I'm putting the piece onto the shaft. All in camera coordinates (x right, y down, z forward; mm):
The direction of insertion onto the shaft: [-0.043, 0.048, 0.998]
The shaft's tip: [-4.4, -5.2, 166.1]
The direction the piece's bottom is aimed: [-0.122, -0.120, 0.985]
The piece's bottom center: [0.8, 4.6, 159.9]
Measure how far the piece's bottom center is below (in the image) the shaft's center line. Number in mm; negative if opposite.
+10.1
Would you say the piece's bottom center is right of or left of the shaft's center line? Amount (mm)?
Right, 4.9 mm
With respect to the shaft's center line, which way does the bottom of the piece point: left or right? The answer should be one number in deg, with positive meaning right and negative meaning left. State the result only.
-4.5
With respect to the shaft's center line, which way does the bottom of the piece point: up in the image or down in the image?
Up
